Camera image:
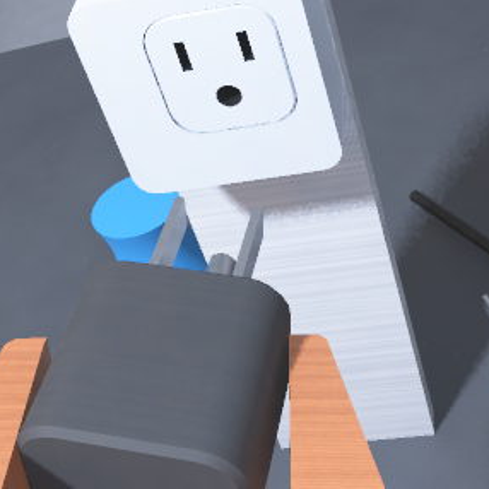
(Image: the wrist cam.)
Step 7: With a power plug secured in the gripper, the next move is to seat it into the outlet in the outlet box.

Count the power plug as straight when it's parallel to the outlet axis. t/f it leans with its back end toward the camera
false

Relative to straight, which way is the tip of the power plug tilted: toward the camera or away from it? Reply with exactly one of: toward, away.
toward

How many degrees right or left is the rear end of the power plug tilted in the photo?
7.0° left.

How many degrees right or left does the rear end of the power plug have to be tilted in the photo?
7.0° right.

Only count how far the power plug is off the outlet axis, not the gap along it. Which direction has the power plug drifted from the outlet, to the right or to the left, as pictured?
It has drifted to the right.

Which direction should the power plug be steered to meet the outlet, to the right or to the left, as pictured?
It should be steered to the left.

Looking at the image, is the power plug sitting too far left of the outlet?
No

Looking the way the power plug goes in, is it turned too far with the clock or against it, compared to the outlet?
With it

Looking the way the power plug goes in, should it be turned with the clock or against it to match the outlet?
Against it

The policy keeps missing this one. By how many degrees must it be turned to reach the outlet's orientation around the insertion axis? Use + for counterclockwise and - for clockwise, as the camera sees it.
13.1°

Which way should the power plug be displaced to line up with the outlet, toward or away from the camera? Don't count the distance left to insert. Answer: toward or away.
toward

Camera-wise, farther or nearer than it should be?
Farther
